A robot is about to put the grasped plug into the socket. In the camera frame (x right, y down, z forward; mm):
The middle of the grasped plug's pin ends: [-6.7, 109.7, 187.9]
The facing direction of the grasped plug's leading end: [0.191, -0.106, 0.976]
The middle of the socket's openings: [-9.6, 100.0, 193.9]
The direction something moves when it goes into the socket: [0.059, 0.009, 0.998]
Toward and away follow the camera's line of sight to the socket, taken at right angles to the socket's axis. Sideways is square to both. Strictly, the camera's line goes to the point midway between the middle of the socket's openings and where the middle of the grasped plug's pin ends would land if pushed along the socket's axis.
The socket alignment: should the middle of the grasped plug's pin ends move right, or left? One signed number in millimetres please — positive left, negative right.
5.0
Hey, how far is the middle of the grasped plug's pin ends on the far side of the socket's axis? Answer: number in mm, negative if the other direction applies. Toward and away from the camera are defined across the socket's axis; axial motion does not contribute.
9.0
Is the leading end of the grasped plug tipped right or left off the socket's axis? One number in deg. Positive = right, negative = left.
6
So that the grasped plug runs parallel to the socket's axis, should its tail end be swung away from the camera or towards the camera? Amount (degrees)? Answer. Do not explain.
Towards, 8°
